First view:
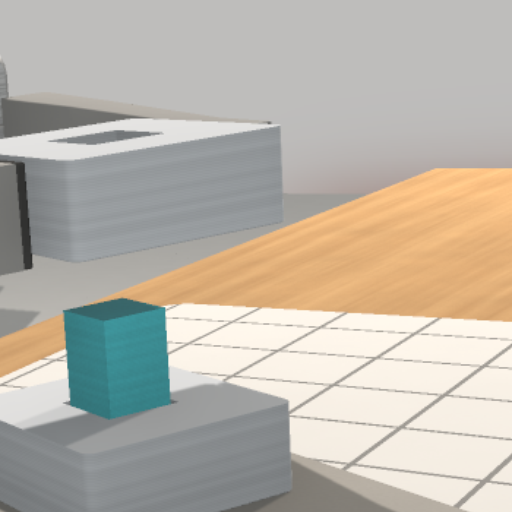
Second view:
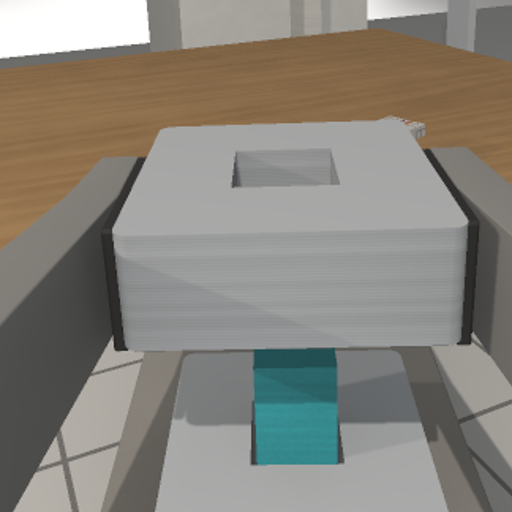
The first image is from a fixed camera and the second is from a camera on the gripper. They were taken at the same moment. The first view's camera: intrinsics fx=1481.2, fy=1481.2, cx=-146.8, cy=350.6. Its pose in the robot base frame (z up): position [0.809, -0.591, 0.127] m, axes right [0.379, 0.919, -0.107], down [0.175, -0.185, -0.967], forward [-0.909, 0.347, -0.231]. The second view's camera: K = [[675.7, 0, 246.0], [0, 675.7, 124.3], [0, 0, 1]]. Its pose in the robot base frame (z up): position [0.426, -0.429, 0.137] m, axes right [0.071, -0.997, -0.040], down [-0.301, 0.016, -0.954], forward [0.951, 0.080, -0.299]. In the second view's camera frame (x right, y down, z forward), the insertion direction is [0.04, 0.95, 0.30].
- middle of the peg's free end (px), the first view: (113, 309)
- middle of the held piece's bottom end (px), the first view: (111, 229)
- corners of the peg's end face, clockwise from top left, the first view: (63, 310), (122, 297), (165, 307), (103, 321)
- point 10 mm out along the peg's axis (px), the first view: (110, 263)
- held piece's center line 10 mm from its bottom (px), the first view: (108, 182)
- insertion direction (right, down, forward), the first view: [0.11, 0.97, 0.23]
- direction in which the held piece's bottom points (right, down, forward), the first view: [0.11, 0.97, 0.23]
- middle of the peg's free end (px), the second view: (293, 342)
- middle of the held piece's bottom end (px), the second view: (286, 264)
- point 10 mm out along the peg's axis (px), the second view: (292, 297)
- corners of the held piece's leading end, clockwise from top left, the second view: (168, 210), (399, 204), (465, 346), (121, 353)
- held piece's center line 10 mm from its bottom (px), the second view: (285, 216)
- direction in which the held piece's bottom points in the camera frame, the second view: [0.04, 0.95, 0.30]
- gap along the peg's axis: 17 mm
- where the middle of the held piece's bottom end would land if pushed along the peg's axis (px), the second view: (288, 343)
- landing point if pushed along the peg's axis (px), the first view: (116, 308)

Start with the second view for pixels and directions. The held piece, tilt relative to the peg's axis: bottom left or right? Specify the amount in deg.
0.1° right

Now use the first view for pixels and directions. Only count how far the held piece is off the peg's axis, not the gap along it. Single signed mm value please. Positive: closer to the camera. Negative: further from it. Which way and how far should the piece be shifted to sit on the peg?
1
